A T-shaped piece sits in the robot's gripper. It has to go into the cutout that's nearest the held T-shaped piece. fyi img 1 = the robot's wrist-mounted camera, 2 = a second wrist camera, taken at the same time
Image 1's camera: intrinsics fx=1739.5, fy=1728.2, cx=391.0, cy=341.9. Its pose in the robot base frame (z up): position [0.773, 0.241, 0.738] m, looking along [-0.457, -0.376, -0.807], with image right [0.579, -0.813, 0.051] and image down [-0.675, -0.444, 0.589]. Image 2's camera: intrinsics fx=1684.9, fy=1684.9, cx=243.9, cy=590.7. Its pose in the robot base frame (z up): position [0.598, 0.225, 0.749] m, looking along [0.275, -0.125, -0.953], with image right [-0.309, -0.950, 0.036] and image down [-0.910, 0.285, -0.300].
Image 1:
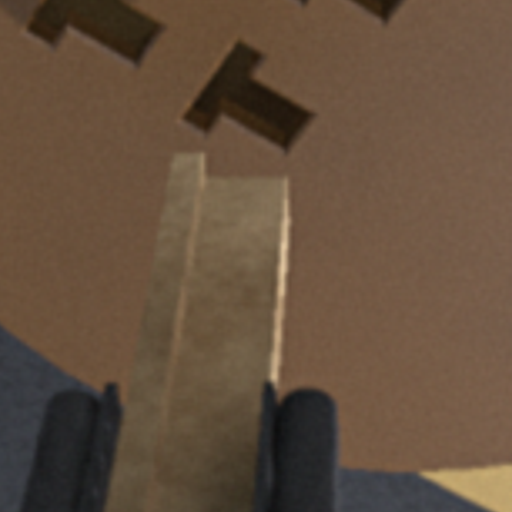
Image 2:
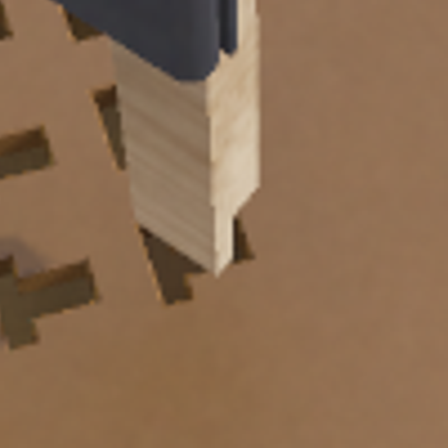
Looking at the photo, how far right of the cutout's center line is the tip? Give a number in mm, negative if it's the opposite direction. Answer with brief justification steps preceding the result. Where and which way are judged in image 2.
Tip at x=207, y=214, cutout at x=197, y=249
Gap along the axis ≈ 14.4 mm
Pushed straight in, it lands at x=205, y=274
Its miss has a component of 8.7 px right
Scale that way ≈ 8.21 px/mm
Offset = 8.7 / 8.21 = 1.1 mm
Answer: 1.1
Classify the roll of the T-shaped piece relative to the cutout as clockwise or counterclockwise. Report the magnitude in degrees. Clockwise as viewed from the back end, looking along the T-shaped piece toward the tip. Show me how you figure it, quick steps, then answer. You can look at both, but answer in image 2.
Across its tip, its midline runs from x=171, y=190 to x=243, y=238
Matched to the cutout, that would run from x=193, y=175 to x=220, y=252
So it's rolled about 36° counterclockwise
Answer: counterclockwise, 36 degrees
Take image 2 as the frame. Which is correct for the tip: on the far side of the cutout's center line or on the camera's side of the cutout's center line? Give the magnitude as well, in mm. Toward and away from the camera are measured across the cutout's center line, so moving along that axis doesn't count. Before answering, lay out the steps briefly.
Image 2: tip at x=207, y=214, cutout at x=197, y=249
Image 1: tip at x=233, y=197, cutout at x=253, y=108
Let g be the gap along the axis, d the offset away from image 2's camera, and s the offset to the right in image 2
s ≈ 1.1 mm
In image 2 it looks 4.0 mm out along the axis: 0.48 g + 0.88 d = 4.0
In image 1 it looks 9.5 mm out along the axis: 0.48 g - 0.56 d + 0.68 s = 9.5
Solving: g = 14.4 mm, d = -3.3 mm
Answer: camera's side, 3.3 mm
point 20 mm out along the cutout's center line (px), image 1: x=251, y=201
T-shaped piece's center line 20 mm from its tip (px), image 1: x=220, y=300
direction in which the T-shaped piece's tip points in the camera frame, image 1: [-0.01, -0.57, 0.82]
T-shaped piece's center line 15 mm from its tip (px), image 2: x=202, y=142
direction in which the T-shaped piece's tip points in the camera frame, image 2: [0.01, 0.28, 0.96]
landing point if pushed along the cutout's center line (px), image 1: x=236, y=130
